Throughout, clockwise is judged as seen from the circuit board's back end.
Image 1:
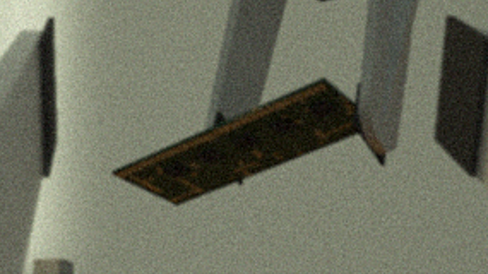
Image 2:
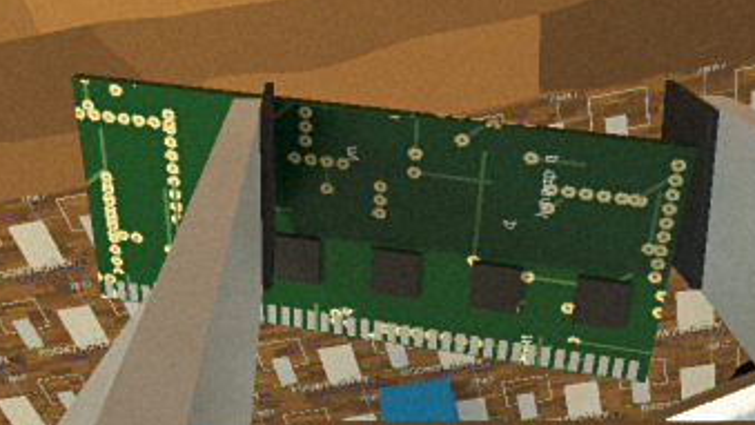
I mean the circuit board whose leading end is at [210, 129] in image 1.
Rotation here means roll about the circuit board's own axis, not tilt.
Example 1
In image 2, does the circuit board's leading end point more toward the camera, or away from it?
Away
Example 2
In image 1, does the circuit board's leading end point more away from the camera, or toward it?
Toward
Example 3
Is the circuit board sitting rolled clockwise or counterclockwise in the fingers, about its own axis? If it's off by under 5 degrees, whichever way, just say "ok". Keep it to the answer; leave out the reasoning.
Clockwise
